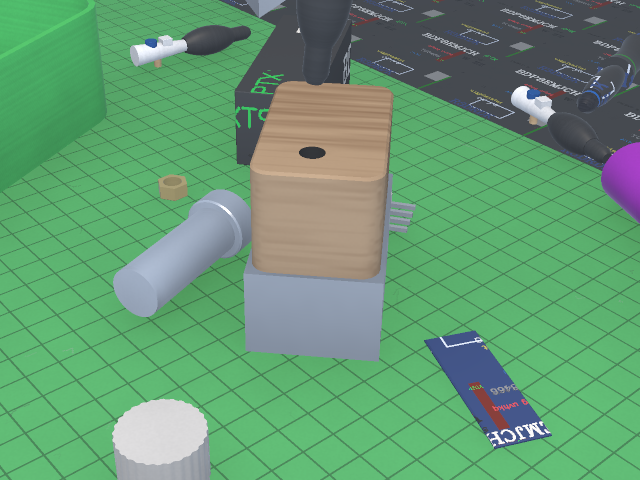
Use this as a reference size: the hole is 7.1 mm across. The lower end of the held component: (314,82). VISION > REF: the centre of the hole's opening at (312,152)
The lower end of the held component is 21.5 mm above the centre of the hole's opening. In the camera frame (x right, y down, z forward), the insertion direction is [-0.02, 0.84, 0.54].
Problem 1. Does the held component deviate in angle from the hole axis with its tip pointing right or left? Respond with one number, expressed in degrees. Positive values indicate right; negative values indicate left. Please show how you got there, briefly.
Tip at (314,82)
10 mm back along its center line: (319,43)
If it were straight, that would be at (315,43)
The difference has a component of 3.9 px right
At about 4.14 px/mm, that's 3.9 / 4.14 = 0.9 mm
Its top leans asin(0.9 / 10) = 5° that way, so its tip points left
=> -5

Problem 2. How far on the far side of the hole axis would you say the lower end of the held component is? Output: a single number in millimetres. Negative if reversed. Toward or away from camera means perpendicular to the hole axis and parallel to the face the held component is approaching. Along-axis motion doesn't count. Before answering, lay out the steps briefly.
Tip at (314,82), hole at (312,152)
Gap along the axis ≈ 21.5 mm
Pushed straight in, it lands at (313,159)
Its miss has a component of 6.9 px towards the camera
Scale that way ≈ 1.78 px/mm
Offset = 6.9 / 1.78 = 3.9 mm
=> -3.9

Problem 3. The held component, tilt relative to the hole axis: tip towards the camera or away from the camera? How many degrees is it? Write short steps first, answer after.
If it were straight, the held component would be seen about 67° from end-on
It's seen about 69° from end-on
Its top leans 69 - 67 = 2° away from the camera, so its tip points towards the camera
=> Towards, 2°

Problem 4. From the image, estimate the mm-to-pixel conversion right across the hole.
3.8

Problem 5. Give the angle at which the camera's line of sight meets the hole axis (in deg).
63°
